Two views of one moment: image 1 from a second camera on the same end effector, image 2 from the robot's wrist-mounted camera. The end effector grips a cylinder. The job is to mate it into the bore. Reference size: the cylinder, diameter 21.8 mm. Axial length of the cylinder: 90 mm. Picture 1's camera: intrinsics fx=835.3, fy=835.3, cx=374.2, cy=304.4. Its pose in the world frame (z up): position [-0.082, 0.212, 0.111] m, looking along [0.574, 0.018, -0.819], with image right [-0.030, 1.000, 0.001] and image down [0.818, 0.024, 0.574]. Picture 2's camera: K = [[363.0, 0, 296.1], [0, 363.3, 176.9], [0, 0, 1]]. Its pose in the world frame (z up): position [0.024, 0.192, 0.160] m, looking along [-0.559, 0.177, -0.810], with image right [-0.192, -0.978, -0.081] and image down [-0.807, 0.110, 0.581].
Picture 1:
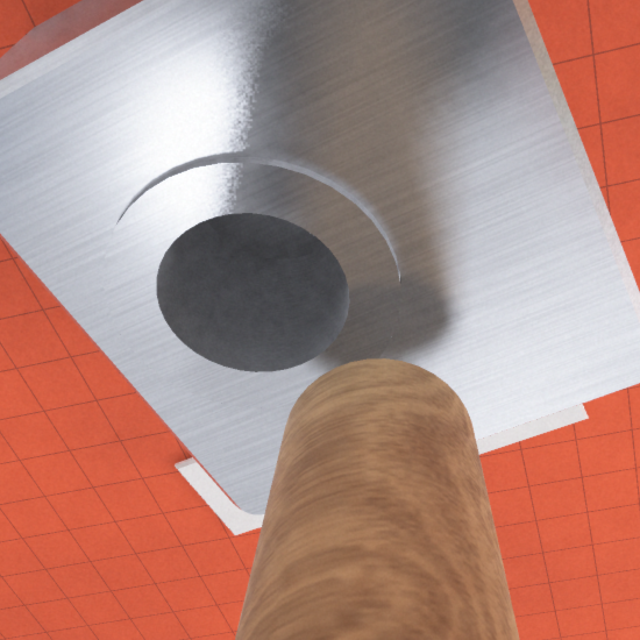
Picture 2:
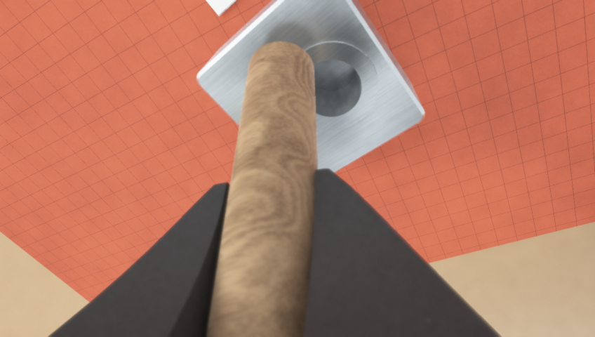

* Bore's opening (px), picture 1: [253, 297]
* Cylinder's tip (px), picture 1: [379, 446]
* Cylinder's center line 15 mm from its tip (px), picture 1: [378, 522]
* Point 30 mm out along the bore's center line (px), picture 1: [211, 497]
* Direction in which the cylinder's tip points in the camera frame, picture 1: [0.01, -0.33, 0.94]
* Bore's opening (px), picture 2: [331, 89]
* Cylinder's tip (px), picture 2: [281, 71]
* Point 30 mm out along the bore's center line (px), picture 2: [331, 128]
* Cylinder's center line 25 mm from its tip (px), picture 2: [278, 123]
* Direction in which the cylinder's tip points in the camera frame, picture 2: [0.01, -0.78, 0.63]
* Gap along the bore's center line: 10.4 mm
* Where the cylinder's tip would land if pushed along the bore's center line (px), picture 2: [284, 61]
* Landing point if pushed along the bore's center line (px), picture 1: [378, 387]
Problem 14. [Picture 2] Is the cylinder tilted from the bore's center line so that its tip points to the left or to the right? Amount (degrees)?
6° left
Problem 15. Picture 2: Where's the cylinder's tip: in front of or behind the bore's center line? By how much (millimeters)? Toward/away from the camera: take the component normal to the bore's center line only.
7.6 mm in front
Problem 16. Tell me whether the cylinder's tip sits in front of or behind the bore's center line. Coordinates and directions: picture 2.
In front
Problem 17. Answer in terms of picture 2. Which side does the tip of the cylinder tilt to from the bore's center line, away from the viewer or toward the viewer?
Toward
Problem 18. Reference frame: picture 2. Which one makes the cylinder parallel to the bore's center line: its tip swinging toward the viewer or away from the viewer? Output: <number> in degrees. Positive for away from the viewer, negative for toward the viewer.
+15
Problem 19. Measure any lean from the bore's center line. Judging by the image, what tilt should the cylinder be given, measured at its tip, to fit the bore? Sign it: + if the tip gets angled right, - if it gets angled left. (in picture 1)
-2°
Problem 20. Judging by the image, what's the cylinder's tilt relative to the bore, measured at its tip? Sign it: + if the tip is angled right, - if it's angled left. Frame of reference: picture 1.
2°
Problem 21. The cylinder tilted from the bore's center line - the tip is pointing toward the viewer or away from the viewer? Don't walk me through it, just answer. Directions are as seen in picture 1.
Away
